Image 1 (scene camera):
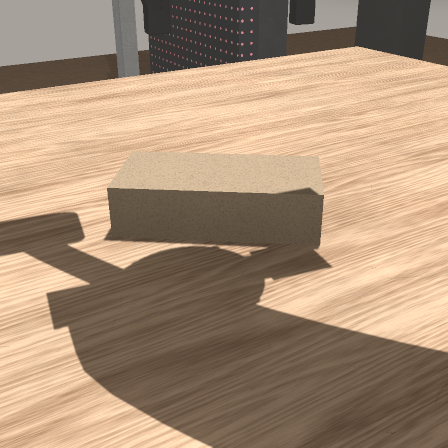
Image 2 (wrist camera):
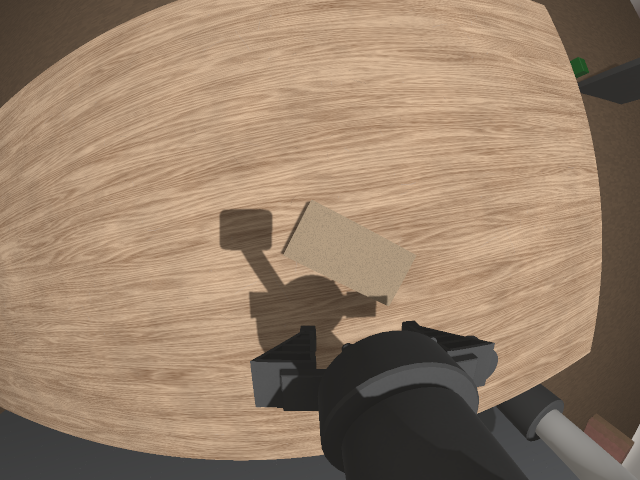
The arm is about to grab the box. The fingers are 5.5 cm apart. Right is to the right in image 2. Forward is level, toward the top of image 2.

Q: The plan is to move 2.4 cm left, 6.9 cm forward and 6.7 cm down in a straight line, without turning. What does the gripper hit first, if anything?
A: Nothing
